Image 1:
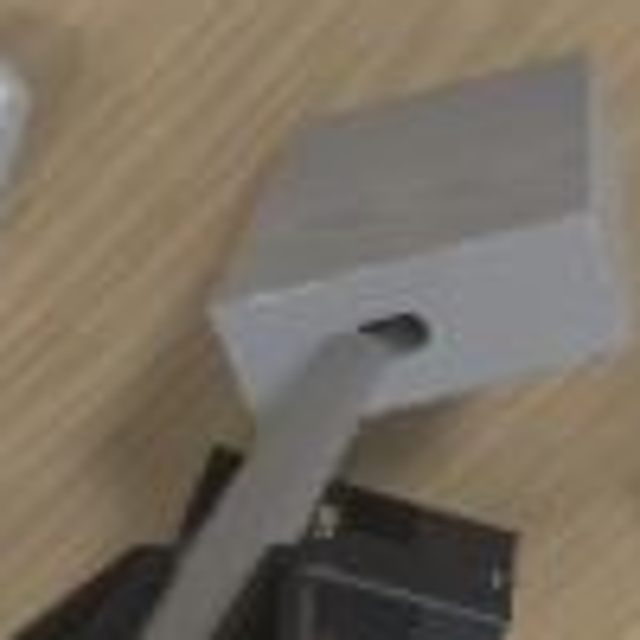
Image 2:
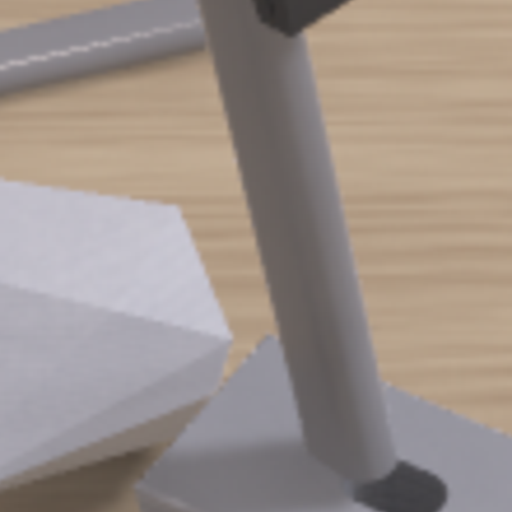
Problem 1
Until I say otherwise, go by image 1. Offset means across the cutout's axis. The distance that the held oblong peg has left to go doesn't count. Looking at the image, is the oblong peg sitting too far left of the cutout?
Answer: Yes
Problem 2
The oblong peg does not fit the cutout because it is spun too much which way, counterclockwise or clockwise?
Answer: clockwise
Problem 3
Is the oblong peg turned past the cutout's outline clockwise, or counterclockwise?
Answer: clockwise
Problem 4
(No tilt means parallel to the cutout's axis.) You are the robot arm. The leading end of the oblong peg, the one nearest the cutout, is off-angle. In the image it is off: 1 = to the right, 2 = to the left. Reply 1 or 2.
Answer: 1
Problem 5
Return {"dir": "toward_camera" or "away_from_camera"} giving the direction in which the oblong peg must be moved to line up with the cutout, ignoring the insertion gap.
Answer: {"dir": "toward_camera"}
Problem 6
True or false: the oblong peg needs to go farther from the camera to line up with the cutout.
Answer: False
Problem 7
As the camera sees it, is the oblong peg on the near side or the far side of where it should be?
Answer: the far side
